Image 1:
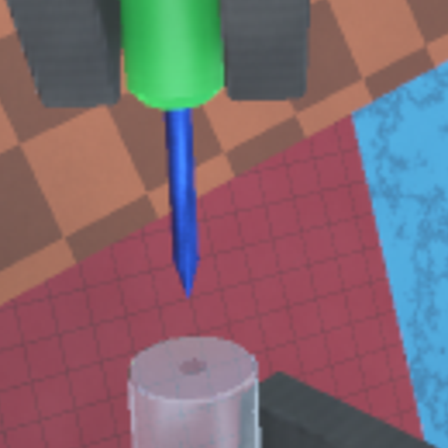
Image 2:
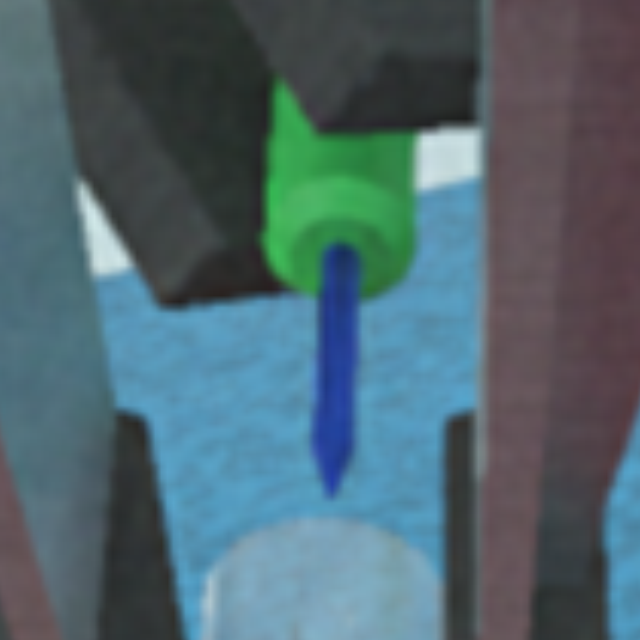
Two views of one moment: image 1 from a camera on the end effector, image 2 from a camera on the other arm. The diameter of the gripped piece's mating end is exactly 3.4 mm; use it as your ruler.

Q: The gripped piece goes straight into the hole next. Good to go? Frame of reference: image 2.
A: Yes. It's lined up and straight, so guide it straight in.
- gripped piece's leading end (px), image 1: (188,295)
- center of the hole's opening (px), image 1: (192,366)
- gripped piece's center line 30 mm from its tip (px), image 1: (175,72)
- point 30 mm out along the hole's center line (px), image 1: (180,152)
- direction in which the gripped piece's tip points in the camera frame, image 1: [0.05, 0.94, 0.35]
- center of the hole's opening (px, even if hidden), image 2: (326,601)
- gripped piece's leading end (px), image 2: (330,498)
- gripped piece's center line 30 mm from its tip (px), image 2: (342,232)
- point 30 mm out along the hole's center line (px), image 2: (338,318)
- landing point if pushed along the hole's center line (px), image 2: (326,601)
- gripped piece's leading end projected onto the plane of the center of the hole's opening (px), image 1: (192,366)
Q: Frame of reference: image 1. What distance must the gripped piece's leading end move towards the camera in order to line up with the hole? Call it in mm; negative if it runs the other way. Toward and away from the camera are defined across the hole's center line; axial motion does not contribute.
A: 0
